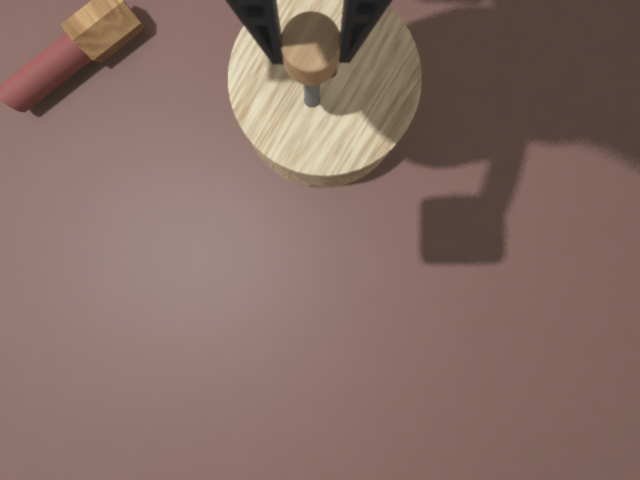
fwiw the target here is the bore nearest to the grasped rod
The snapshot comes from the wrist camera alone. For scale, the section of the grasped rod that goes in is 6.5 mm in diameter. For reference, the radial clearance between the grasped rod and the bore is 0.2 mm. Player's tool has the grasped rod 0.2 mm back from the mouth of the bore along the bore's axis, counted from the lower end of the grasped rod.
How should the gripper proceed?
It's lined up and straight, so slide it straight in.
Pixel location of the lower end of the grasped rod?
(311, 99)
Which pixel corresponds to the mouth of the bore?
(312, 99)
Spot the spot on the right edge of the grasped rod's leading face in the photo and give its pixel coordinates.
(319, 98)
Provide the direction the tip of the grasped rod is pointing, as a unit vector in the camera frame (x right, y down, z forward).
[0.01, 0.00, 1.00]
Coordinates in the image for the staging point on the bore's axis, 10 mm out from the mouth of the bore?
(311, 86)
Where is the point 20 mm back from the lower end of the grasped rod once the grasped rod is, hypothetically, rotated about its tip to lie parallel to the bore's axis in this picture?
(311, 68)
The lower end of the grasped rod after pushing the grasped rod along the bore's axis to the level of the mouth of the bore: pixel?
(311, 99)
